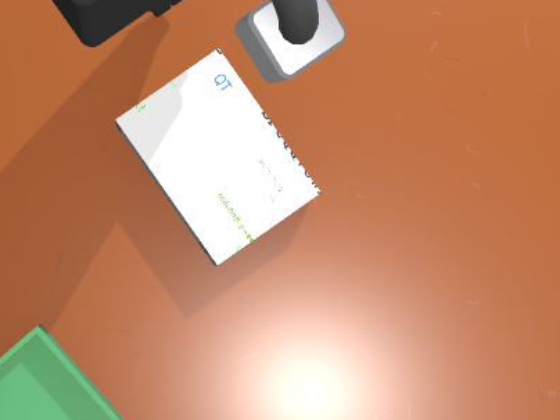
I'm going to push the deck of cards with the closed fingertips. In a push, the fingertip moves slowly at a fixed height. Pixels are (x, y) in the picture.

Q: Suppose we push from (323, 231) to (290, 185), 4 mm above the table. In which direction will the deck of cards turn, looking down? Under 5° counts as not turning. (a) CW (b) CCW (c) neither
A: b
